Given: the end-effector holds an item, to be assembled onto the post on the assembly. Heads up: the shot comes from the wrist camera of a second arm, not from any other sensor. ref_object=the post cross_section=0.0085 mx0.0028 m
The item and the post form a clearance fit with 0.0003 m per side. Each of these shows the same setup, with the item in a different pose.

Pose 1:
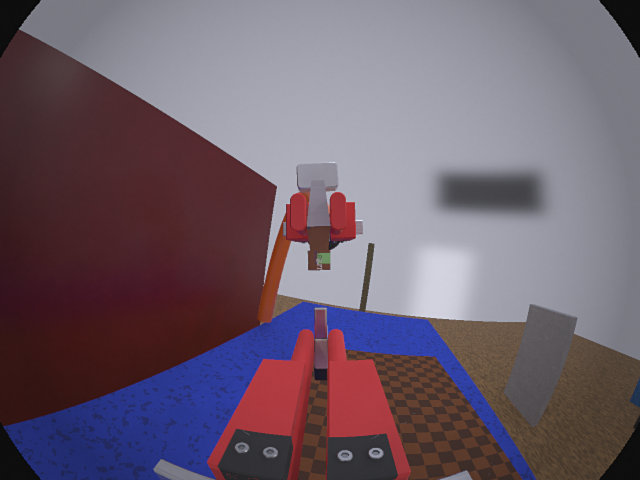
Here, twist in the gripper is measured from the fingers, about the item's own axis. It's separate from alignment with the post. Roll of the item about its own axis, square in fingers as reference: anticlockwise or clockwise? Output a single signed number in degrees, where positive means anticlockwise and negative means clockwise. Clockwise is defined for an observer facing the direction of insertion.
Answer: 0

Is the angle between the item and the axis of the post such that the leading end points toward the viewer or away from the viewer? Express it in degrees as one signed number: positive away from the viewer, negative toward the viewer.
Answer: 0
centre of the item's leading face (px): (319, 269)
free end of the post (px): (320, 307)
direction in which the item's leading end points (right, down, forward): [0.02, 1.00, -0.04]

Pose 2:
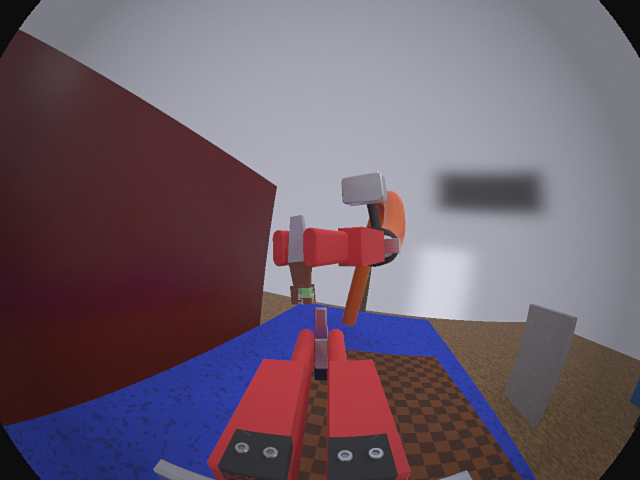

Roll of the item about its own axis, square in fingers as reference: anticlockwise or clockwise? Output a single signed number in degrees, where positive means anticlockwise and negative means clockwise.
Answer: 9

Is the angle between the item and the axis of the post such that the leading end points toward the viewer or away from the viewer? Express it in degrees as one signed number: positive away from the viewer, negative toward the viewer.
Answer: -5
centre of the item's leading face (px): (303, 303)
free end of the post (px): (320, 307)
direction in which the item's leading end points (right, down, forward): [0.09, 0.99, -0.13]

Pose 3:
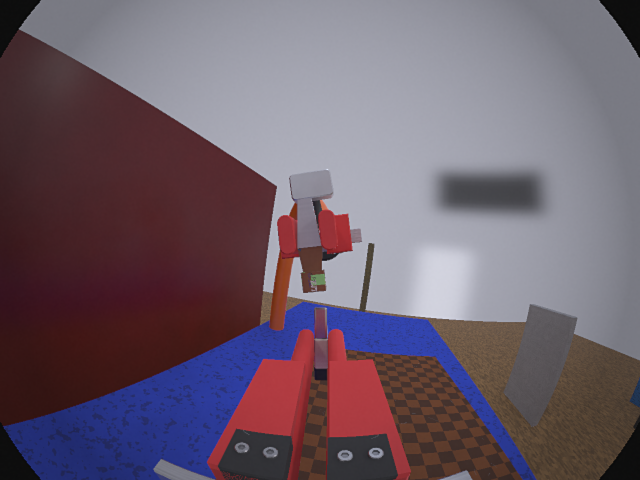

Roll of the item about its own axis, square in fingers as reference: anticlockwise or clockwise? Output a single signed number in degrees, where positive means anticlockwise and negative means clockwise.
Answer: 0

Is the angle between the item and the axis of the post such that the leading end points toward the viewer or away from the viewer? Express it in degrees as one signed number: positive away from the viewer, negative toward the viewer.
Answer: 0
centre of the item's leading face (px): (315, 290)
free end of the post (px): (320, 307)
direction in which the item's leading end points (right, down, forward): [0.11, 0.99, -0.05]

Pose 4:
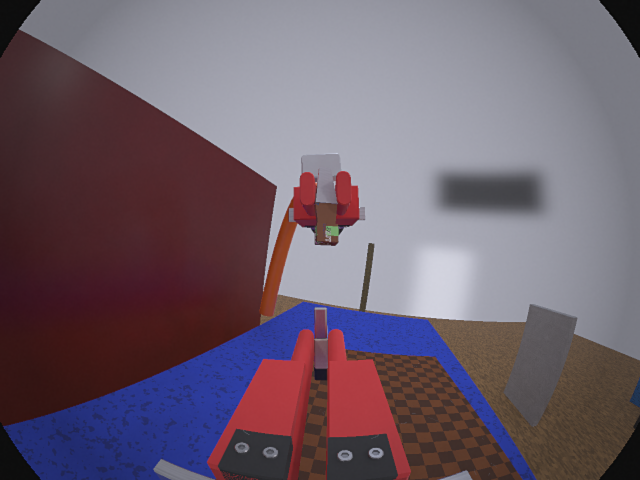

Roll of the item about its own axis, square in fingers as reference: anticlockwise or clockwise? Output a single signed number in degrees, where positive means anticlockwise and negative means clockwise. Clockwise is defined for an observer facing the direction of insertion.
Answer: 14

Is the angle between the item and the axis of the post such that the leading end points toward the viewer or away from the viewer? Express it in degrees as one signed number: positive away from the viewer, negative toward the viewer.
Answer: -15
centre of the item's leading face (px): (326, 243)
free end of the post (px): (320, 307)
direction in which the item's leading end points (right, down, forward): [0.01, 0.95, -0.30]

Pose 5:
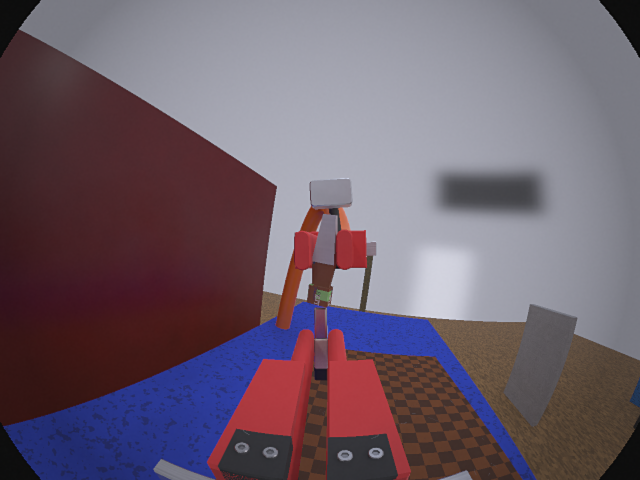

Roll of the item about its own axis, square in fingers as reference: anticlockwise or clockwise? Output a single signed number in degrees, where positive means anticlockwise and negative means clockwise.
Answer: -14

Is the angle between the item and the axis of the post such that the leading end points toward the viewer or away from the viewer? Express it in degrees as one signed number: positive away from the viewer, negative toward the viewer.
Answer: 7
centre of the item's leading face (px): (318, 303)
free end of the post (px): (320, 307)
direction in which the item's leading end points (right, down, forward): [-0.13, 0.99, 0.07]

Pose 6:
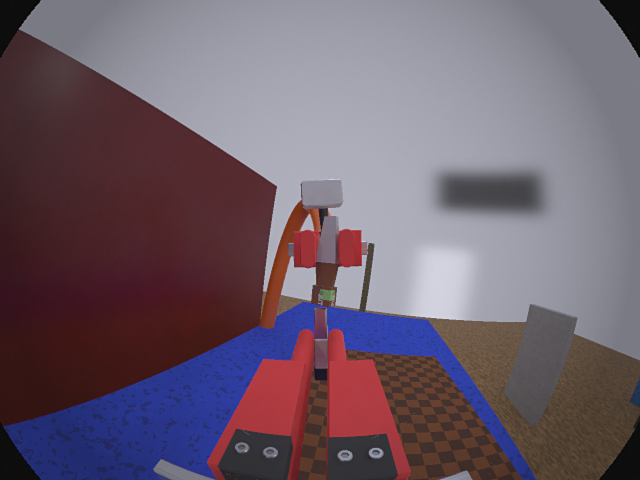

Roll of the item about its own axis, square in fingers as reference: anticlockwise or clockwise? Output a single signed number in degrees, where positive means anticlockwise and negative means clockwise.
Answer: -29

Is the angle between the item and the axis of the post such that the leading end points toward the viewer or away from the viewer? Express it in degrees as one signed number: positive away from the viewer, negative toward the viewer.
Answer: -3
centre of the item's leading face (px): (323, 304)
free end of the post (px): (320, 307)
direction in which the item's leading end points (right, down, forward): [-0.10, 0.99, -0.10]
